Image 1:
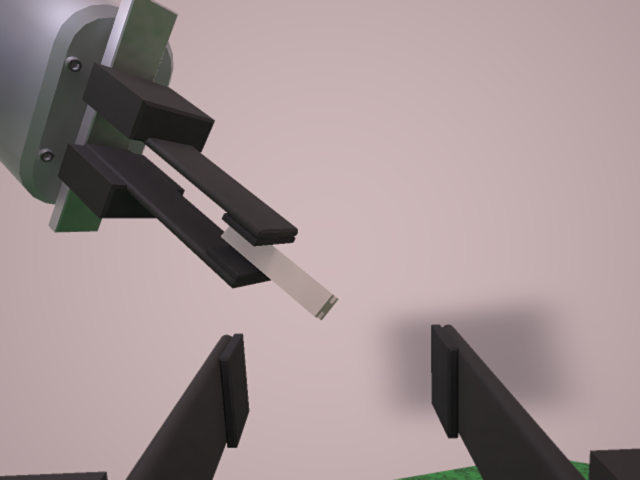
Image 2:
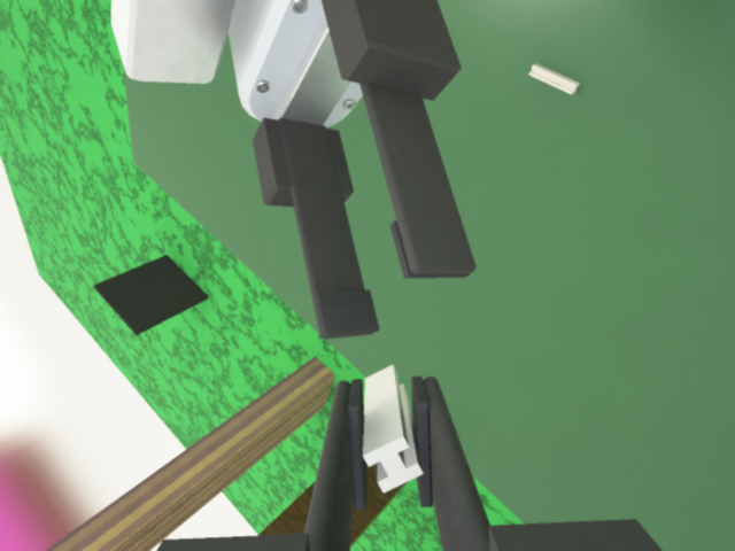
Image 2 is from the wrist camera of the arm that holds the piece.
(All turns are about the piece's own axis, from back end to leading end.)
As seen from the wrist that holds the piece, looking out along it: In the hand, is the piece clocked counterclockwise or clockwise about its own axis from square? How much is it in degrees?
Counterclockwise, 25 degrees

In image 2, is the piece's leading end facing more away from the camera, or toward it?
Away
